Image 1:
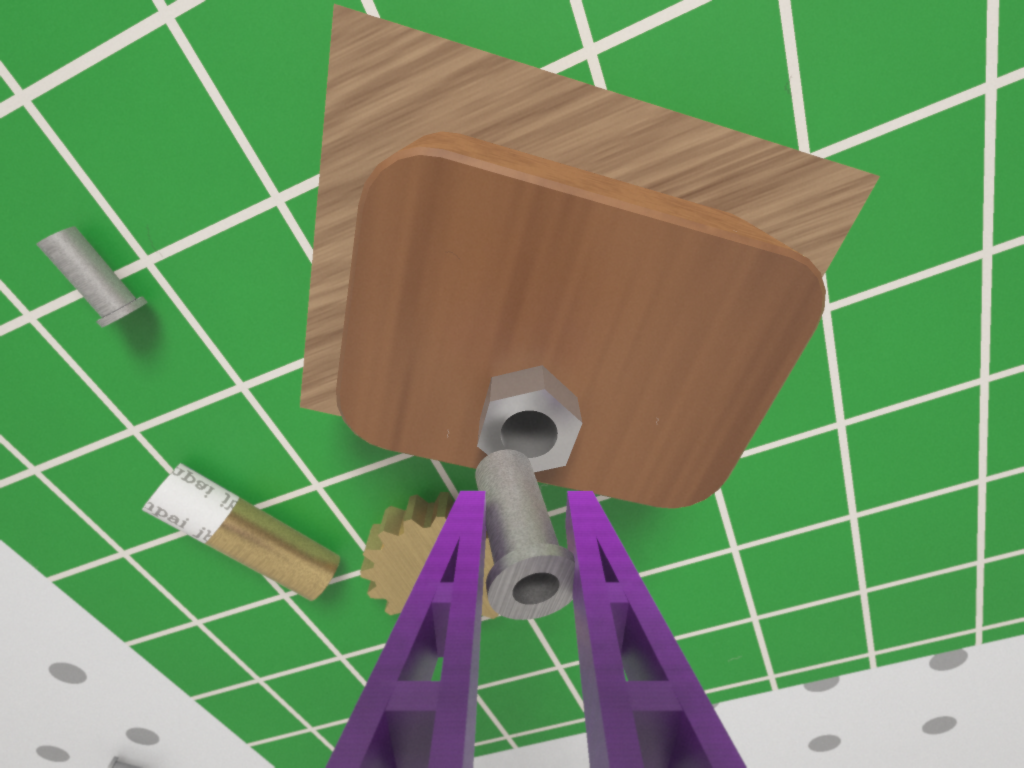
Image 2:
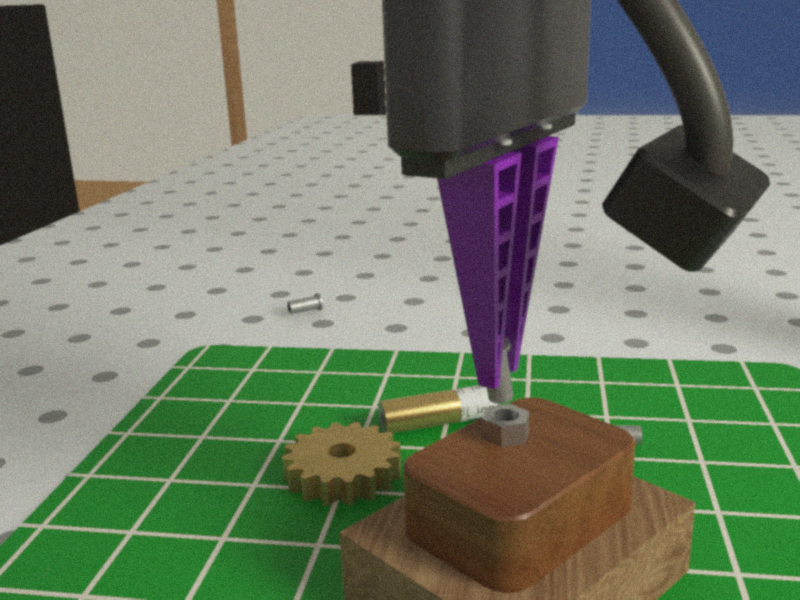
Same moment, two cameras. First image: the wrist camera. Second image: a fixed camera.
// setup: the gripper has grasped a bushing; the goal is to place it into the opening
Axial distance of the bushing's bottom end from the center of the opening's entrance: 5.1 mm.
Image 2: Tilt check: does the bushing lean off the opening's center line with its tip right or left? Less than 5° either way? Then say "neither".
Right
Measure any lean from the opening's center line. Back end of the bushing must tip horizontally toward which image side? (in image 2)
Right
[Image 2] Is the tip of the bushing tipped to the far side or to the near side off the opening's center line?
Far side
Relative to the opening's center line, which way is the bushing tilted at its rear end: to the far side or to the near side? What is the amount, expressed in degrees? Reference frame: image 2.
Near side, 9°
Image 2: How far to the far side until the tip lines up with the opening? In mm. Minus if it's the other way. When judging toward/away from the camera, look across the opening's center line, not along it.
-5.9
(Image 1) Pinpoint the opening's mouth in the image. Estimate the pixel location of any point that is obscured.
[529, 434]
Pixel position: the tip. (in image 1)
[503, 472]
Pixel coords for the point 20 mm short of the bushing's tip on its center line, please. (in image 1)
[528, 562]
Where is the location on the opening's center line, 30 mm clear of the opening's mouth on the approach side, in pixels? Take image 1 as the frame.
[534, 564]
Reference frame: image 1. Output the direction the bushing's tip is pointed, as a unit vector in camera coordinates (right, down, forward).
[-0.20, -0.54, 0.82]
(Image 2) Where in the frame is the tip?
[500, 396]
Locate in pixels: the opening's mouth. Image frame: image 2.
[505, 414]
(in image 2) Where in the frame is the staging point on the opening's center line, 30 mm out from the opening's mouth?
[506, 343]
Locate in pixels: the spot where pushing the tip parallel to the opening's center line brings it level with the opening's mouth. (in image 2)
[500, 407]
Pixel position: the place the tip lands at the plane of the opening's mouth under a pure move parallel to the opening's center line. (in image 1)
[504, 454]
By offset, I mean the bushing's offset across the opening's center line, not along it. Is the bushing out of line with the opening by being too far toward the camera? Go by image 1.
No
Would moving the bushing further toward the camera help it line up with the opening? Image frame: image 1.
Yes
